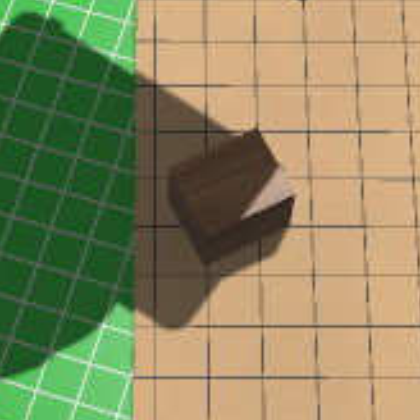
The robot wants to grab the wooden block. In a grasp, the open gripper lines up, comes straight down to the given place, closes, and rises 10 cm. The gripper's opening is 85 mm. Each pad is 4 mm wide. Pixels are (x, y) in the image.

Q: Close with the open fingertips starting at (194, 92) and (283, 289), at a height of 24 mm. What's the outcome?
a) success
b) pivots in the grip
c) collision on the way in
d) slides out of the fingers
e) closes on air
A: a
